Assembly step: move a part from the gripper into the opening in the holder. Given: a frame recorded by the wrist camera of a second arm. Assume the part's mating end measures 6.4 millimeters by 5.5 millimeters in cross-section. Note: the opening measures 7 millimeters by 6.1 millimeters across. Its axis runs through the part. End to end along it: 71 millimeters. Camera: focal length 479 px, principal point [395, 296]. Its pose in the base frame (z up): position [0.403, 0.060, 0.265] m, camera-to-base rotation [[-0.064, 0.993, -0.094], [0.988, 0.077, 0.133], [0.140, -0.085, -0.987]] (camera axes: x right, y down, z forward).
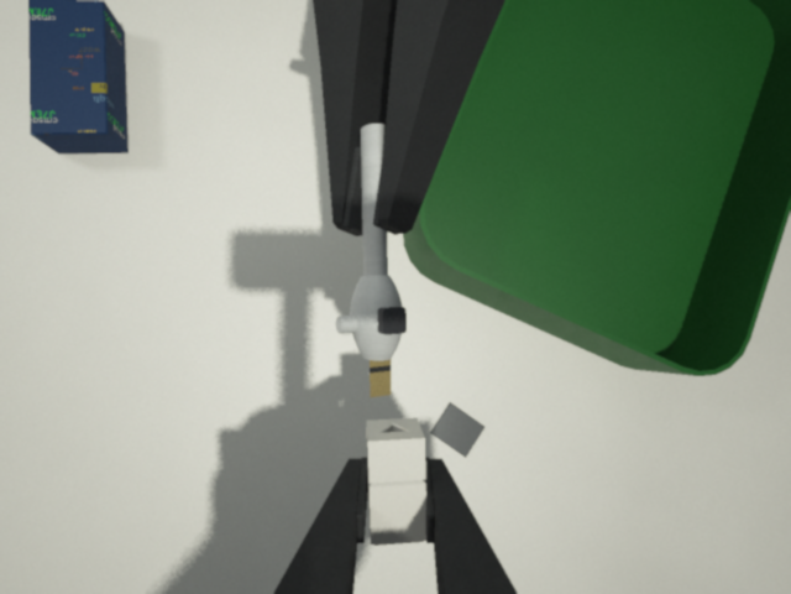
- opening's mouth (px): [393, 428]
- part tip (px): [377, 394]
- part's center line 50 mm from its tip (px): [374, 209]
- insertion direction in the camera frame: [0.02, 1.00, 0.08]
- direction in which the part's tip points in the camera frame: [0.02, 1.00, 0.04]
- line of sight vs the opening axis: 70 degrees
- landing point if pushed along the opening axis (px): [378, 430]
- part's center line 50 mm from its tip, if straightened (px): [372, 208]
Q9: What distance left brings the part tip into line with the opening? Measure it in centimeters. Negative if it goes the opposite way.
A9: -0.41
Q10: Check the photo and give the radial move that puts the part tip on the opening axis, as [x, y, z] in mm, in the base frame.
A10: [-0.5, 4.1, -0.1]
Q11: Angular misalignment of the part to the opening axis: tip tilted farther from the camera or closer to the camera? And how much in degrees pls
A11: closer, 2 degrees
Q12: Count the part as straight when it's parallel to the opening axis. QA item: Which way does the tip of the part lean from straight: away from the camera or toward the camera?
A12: The tip leans 2° toward the camera.
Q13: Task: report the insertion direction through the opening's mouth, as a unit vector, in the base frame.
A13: [0.98, 0.11, -0.16]
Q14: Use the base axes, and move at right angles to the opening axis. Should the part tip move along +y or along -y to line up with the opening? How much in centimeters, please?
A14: +y, 0.41 cm
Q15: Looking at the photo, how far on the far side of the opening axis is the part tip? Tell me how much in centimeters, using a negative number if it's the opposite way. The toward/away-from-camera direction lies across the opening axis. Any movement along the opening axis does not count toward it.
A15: -0.06
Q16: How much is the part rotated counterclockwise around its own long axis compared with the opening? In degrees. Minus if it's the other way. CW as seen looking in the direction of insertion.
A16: 23
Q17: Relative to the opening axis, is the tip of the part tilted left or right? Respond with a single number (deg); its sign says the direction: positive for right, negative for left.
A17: -1
